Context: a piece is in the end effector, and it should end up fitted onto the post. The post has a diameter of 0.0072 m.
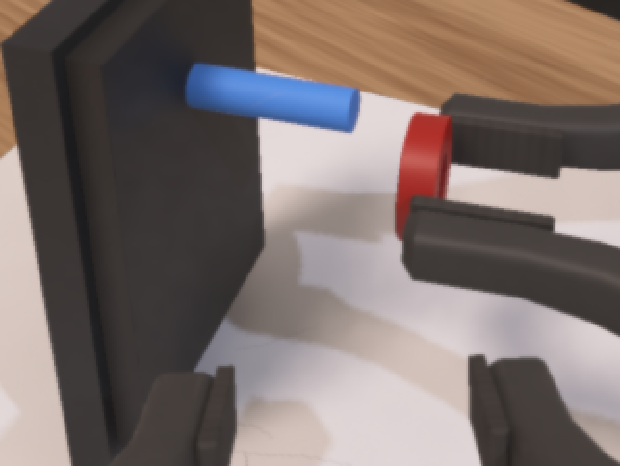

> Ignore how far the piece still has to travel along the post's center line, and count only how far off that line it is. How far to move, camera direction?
10.3 mm toward the camera.
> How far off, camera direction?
10.3 mm too far from the camera.
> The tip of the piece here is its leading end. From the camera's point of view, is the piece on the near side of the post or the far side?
The far side.
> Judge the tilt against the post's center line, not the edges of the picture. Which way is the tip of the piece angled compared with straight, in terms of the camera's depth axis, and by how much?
Toward the camera, 4°
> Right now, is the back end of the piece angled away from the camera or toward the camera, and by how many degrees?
Away from the camera, 4 degrees
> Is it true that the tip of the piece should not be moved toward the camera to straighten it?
Yes
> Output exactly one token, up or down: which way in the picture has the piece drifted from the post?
down
